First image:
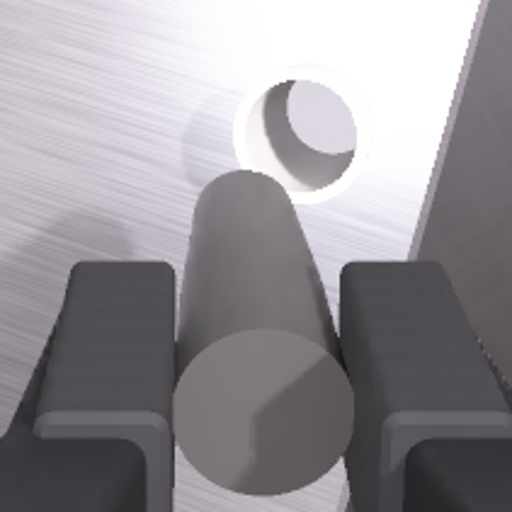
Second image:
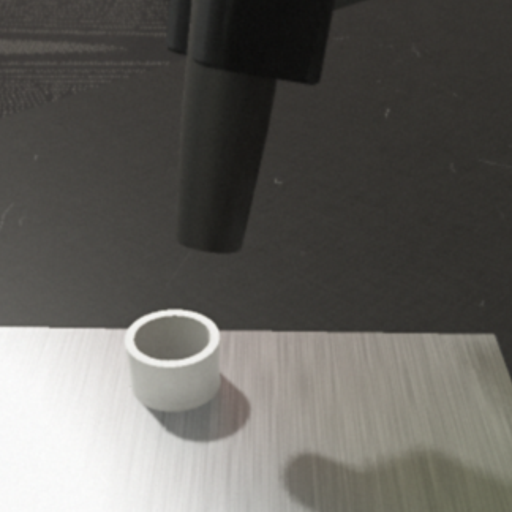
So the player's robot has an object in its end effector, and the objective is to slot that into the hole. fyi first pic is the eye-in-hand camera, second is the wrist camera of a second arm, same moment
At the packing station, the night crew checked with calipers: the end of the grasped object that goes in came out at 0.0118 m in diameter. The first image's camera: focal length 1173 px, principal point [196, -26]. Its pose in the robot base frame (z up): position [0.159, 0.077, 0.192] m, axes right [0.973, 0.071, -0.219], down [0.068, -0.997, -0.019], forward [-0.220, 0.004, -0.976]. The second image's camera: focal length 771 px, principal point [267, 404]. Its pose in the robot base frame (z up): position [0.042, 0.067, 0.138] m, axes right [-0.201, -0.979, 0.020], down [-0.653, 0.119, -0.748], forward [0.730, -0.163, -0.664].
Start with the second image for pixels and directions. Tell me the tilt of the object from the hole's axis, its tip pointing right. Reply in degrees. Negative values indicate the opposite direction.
-10.1

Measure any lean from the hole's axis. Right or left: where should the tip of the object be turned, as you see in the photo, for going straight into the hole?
right

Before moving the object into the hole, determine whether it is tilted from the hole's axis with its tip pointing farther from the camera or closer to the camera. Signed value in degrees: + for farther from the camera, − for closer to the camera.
-14.5

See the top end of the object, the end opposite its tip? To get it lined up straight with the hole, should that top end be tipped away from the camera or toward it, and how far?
Toward the camera, 14.5 degrees.

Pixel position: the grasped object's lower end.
[208, 243]

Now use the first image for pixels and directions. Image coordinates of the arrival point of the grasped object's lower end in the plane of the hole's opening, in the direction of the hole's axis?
[273, 188]

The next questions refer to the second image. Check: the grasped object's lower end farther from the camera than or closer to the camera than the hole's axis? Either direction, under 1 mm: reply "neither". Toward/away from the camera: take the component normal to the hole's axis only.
closer

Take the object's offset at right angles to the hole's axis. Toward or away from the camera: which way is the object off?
Toward the camera

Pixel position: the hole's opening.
[172, 337]

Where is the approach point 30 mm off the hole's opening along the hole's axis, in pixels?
[158, 157]

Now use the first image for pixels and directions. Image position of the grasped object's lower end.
[244, 217]

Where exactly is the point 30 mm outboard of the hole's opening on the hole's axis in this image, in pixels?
[253, 176]

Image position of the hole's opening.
[300, 135]

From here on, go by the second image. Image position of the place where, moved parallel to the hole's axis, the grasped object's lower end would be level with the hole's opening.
[211, 342]

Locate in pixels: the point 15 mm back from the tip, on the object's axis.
[223, 134]
